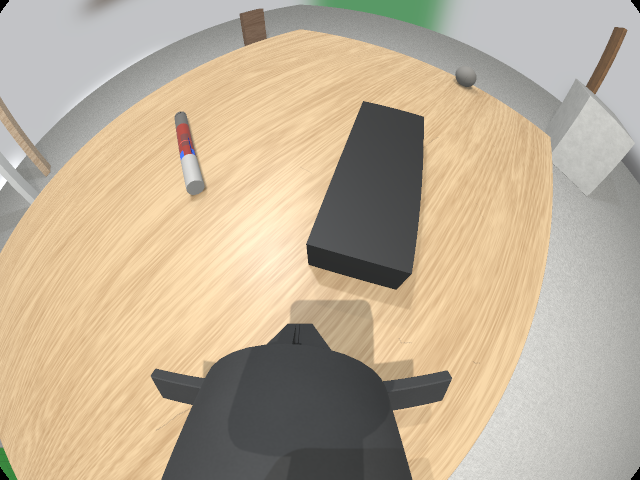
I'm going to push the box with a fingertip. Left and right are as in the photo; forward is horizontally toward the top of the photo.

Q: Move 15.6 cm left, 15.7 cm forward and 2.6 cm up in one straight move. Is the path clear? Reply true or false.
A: true

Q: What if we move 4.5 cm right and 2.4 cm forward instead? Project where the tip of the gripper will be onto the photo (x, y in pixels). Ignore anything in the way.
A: (378, 289)
